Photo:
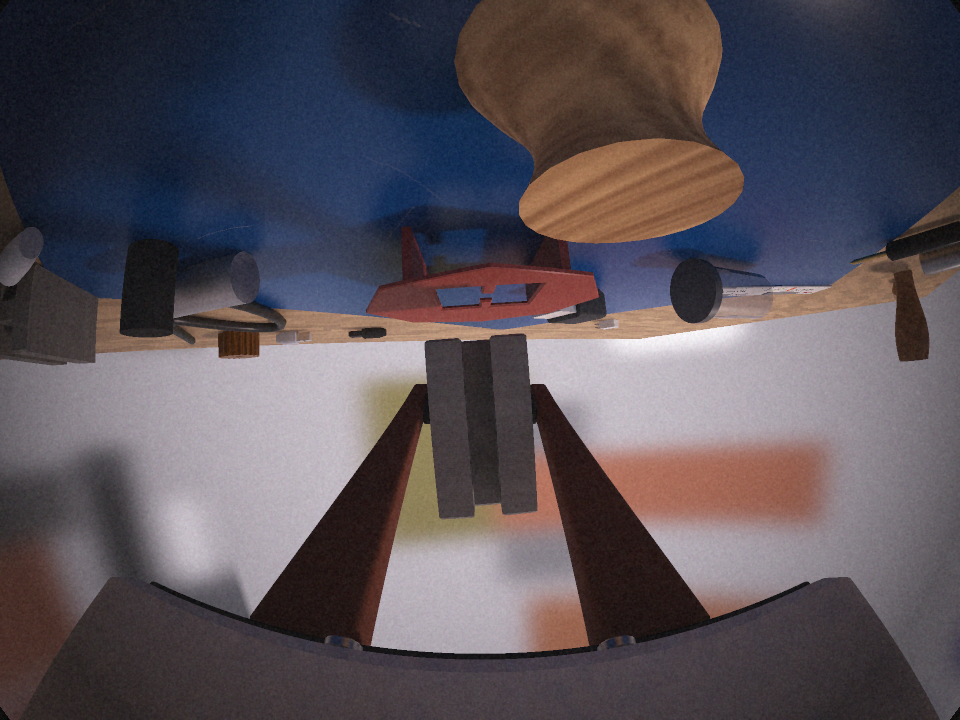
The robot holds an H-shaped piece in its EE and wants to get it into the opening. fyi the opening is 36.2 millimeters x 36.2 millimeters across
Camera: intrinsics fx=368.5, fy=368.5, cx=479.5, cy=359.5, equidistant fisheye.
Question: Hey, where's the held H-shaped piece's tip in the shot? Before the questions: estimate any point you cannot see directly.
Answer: (475,341)

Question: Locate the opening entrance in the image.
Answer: (486,298)

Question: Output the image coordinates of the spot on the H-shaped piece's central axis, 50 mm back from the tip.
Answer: (485,479)

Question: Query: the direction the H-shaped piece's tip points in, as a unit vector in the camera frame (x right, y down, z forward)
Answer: [-0.07, -1.00, 0.05]

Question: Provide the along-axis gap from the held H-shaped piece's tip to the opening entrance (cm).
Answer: 1.66 cm

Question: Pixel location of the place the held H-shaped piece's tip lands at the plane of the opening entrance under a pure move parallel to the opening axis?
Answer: (472,295)

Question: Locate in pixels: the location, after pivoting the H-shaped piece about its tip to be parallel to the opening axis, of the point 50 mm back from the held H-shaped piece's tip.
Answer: (485,479)

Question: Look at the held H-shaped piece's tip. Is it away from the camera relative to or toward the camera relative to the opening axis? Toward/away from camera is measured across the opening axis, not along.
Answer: toward

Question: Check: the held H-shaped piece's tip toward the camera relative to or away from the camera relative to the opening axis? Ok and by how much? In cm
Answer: toward, 0.57 cm

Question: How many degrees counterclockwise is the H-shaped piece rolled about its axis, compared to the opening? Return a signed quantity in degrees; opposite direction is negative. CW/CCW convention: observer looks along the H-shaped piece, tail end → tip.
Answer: 1
